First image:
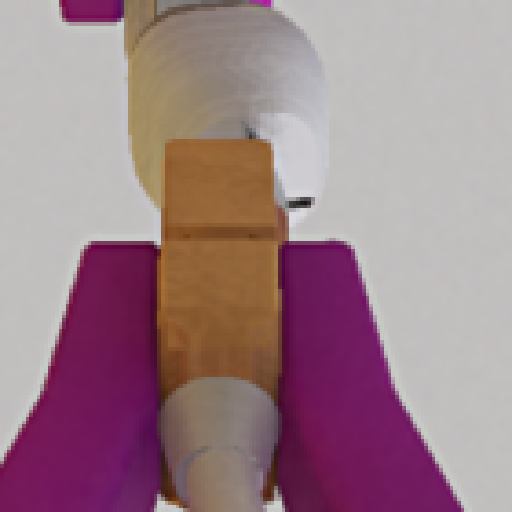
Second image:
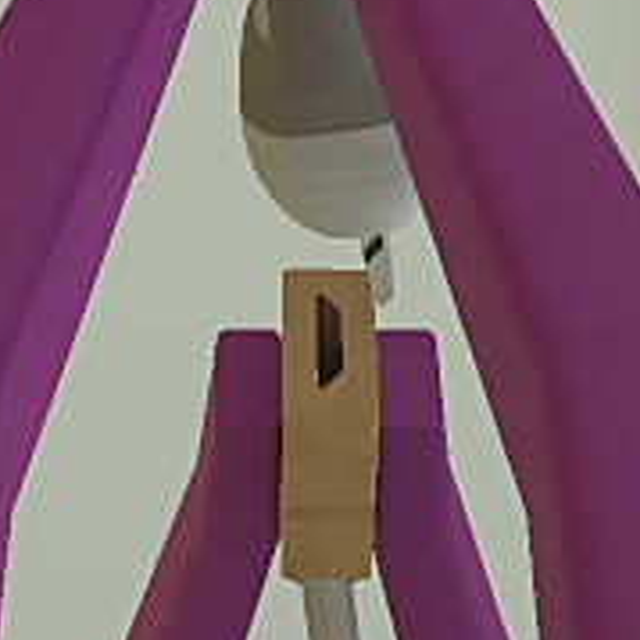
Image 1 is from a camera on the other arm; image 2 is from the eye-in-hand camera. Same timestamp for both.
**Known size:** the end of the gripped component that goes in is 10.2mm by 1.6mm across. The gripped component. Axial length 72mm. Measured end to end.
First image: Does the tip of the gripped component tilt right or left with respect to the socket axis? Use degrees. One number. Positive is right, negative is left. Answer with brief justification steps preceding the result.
Tip at (281,241)
30 mm back along its center line: (207,71)
If it were straight, that would be at (273,59)
The difference has a component of 66.6 px left
At about 11.24 px/mm, that's 66.6 / 11.24 = 5.9 mm
Its back end leans asin(5.9 / 30) = 11° that way, so its tip points right
Final answer: 11
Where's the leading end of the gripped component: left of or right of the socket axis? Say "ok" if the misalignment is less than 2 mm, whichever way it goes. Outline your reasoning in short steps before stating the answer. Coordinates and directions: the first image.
Tip at (281,241), socket at (218,235)
Gap along the axis ≈ 4.3 mm
Pushed straight in, it lands at (282,271)
Its miss has a component of 63.3 px right
Scale that way ≈ 13.08 px/mm
Offset = 63.3 / 13.08 = 4.8 mm
Final answer: right
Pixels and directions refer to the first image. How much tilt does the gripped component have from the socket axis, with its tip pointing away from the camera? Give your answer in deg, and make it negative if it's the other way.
-1
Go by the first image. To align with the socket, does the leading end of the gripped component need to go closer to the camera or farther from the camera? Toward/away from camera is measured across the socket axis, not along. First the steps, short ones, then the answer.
The first image: tip at (281,241), socket at (218,235)
The second image: tip at (386,277), socket at (329,340)
Let g be the gap along the axis, d the offset away from the first image's camera, and s the offset to the right in the first image
s ≈ 4.8 mm
In the first image it looks -0.5 mm out along the axis: 0.54 g - 0.84 d + 0.02 s = -0.5
In the second image it looks 5.5 mm out along the axis: 0.67 g + 0.75 d + 0.01 s = 5.5
Solving: g = 4.3 mm, d = 3.5 mm
Final answer: closer
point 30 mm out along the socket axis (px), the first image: (218,49)
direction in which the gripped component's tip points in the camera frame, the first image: [0.22, 0.52, -0.82]
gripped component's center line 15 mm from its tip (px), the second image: (357,150)
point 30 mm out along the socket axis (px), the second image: (337,83)
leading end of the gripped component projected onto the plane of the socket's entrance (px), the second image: (384,311)
